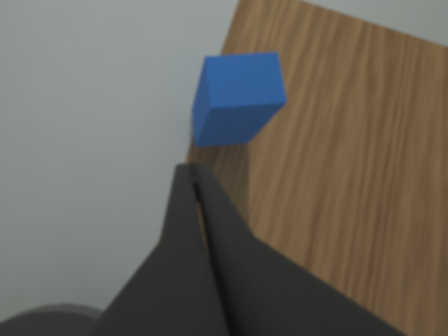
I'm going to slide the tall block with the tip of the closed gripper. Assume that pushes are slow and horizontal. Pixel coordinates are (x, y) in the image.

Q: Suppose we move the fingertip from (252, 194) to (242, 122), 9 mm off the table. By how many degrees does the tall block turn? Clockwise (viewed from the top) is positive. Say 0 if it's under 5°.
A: -30
